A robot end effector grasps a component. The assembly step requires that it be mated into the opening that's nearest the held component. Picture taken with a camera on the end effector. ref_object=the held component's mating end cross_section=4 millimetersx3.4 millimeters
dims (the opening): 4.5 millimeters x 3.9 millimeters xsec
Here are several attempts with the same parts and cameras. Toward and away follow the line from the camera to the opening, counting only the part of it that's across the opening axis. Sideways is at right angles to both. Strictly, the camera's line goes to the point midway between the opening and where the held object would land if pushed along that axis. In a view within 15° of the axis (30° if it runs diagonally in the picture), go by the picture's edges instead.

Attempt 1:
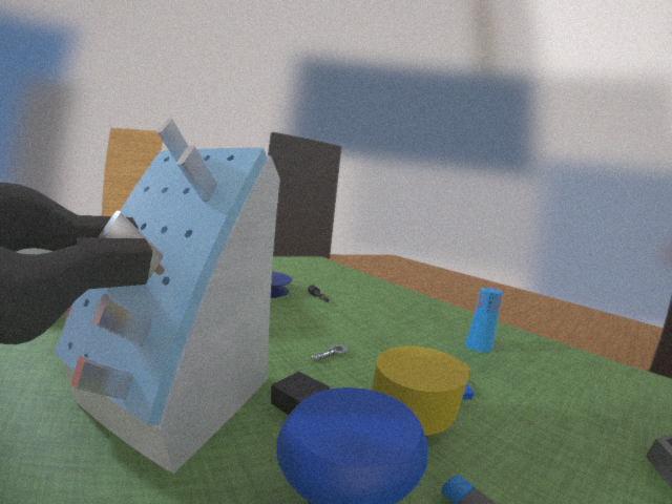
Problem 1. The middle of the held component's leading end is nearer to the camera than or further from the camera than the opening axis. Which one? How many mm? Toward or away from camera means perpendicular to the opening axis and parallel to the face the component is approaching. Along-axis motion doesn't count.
Nearer, 4.2 mm
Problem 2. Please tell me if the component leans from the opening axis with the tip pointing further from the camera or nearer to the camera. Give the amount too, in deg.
Nearer, 8°
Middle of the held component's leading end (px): x=161, y=271
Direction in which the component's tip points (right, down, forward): [0.24, 0.57, 0.79]

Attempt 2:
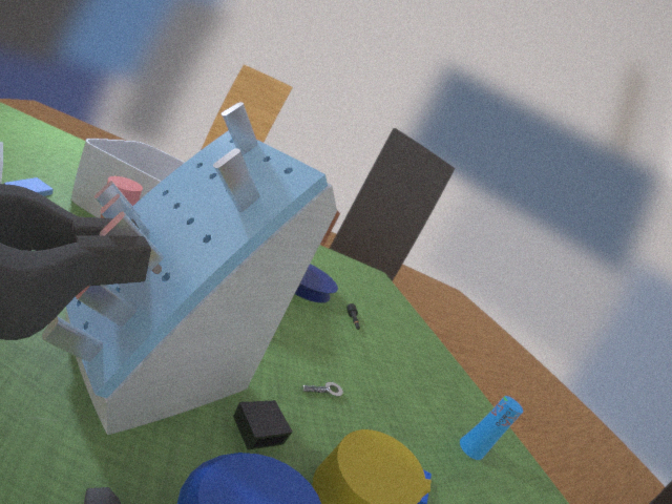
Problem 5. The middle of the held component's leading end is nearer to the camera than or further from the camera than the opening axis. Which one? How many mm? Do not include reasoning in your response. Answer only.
0.0 mm
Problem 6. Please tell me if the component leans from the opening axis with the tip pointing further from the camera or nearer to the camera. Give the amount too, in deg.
0°
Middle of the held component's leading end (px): x=158, y=270
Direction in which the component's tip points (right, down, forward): [0.12, 0.56, 0.82]
